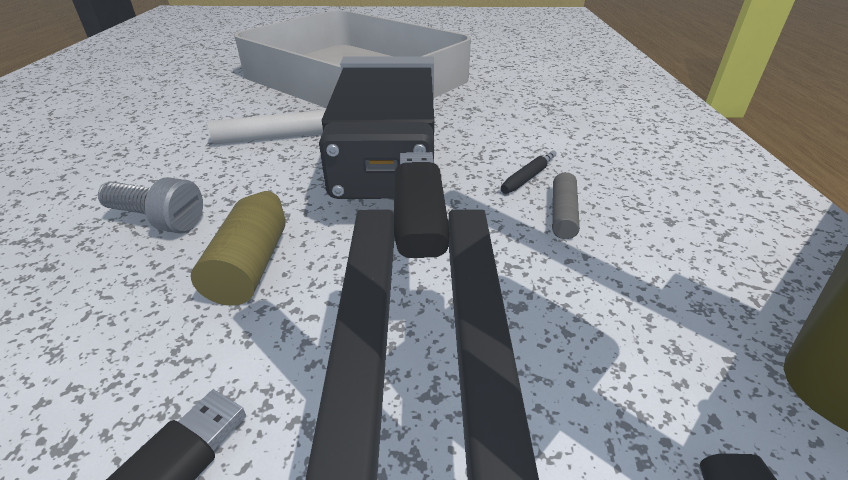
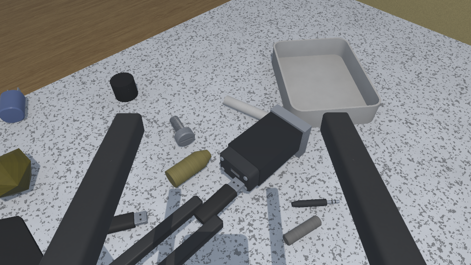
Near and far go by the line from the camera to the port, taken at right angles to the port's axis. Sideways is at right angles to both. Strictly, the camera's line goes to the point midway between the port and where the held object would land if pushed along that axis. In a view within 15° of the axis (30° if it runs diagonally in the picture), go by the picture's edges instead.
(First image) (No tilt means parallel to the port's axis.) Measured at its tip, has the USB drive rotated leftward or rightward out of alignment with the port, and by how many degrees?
Leftward, 2°

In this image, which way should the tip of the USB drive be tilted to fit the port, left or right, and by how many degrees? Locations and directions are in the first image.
Right, 2 degrees

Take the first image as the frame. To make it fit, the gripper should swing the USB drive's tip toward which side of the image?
Right

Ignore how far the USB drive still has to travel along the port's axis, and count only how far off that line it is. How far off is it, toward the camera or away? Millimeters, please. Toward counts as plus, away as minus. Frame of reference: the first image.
+8.3 mm

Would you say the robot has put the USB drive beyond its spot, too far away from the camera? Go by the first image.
No

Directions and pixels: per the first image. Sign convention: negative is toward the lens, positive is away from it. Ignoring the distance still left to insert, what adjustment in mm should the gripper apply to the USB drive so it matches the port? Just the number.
8.3

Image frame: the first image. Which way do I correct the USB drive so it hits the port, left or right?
left
